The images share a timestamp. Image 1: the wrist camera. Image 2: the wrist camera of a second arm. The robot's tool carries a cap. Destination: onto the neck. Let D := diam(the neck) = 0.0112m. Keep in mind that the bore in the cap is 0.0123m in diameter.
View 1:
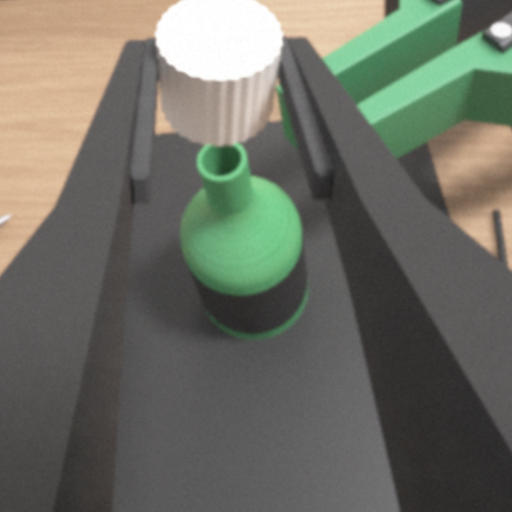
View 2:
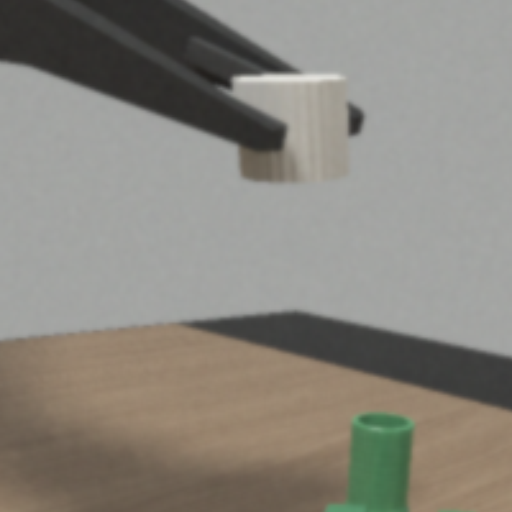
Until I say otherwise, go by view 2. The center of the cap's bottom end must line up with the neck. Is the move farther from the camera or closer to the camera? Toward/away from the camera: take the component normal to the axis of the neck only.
closer
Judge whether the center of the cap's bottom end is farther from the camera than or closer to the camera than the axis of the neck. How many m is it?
0.005 m farther
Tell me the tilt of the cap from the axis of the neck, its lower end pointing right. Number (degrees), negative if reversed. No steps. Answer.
+5
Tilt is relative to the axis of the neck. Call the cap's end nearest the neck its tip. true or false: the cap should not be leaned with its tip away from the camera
true
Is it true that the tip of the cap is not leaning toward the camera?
Yes
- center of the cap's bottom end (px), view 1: (216, 100)
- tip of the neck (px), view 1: (221, 159)
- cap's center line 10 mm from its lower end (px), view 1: (218, 57)
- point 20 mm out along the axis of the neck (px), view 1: (206, 102)
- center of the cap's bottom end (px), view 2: (295, 174)
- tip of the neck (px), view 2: (383, 420)
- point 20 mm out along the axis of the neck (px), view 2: (391, 308)
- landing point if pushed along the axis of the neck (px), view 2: (286, 406)
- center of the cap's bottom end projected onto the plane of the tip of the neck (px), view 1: (247, 227)
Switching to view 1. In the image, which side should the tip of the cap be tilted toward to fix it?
Right
